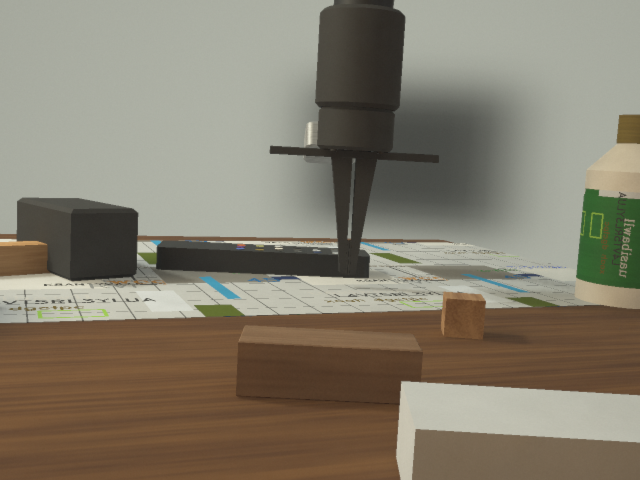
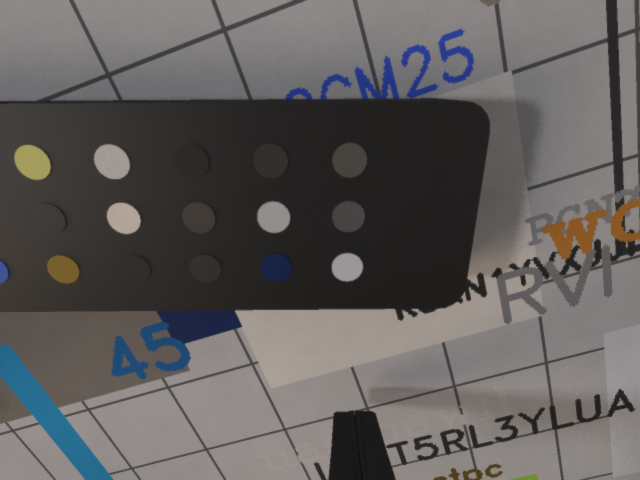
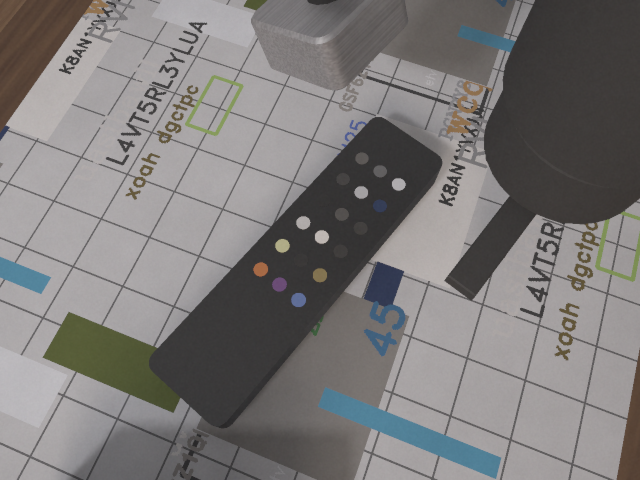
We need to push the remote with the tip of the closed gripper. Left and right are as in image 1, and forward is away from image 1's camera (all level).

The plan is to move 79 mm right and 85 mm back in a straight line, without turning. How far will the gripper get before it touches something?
All the way
